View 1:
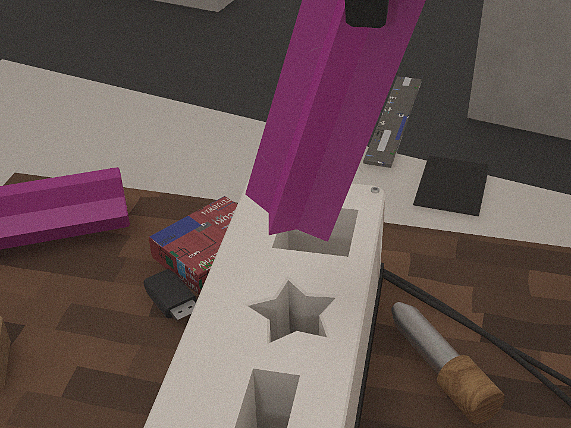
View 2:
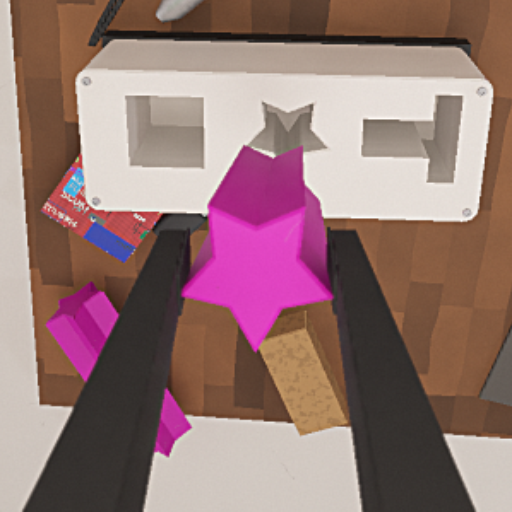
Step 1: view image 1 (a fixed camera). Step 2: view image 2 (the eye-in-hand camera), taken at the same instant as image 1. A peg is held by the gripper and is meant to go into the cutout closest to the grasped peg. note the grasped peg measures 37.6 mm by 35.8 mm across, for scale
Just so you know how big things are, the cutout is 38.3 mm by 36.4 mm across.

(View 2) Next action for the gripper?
Tilt the peg's rear end 16.1 degrees away from the viewer, pivoting on its leading end. Move the peg 4.9 mm to the right and 0.8 mm toward the viewer. Then guide it straight in.
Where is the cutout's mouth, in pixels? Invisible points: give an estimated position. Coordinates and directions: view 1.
(293, 310)
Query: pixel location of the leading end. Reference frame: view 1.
(292, 211)
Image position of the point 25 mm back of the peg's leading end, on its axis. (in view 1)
(310, 162)
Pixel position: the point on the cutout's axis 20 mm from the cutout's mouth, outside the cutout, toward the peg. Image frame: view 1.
(292, 275)
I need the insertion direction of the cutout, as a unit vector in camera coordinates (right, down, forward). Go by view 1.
[0.02, 0.79, 0.62]
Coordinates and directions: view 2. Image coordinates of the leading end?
(272, 184)
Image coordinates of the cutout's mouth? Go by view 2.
(287, 135)
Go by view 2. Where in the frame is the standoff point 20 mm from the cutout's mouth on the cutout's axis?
(286, 153)
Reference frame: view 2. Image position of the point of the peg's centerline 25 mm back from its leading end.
(270, 197)
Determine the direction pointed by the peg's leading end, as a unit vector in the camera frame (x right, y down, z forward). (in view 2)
[0.04, -0.07, 1.00]
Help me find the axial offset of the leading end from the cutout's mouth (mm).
49.0
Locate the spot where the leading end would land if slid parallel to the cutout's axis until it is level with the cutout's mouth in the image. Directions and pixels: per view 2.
(276, 136)
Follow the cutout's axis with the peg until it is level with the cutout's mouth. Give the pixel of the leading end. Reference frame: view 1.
(294, 302)
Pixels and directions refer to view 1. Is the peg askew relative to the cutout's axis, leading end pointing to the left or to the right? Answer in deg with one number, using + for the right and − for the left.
-15.8
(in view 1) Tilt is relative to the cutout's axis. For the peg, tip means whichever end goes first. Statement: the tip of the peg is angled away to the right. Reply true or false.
false
